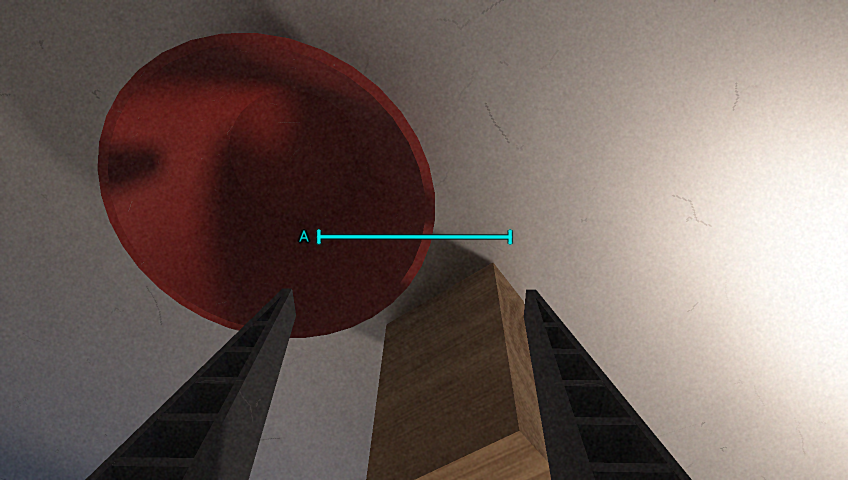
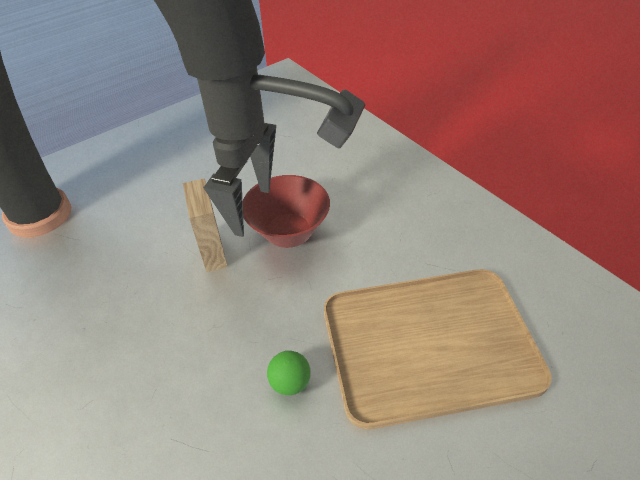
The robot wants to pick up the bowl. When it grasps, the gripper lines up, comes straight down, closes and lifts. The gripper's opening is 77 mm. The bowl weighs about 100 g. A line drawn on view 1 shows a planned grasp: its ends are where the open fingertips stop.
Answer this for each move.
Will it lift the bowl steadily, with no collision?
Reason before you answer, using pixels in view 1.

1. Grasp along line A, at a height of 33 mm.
Open fingertips: [318, 236] and [510, 237]
Way in: clear.
The fingers overlap it by 19 mm from their tips.
Width at the pads: 21 mm
Once gripped, the pads press on it about 20° from head-on.
Weight: about 100 g
Center of mass: [287, 176], 53 mm horizontally from the middle of where it's gripped
That's more twist than the pads can resist.
Answer: No
